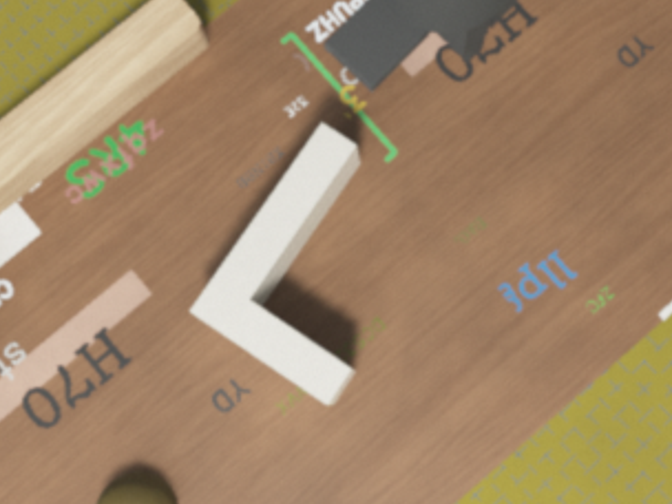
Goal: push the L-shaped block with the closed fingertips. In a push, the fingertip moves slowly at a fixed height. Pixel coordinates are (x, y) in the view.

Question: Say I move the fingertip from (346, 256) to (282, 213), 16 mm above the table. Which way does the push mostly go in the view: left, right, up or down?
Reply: left

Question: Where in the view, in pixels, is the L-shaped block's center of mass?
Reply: (283, 275)

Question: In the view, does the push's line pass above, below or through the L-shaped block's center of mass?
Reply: Above it

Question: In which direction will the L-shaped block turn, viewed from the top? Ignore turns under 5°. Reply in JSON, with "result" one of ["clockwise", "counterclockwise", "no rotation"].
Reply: {"result": "counterclockwise"}
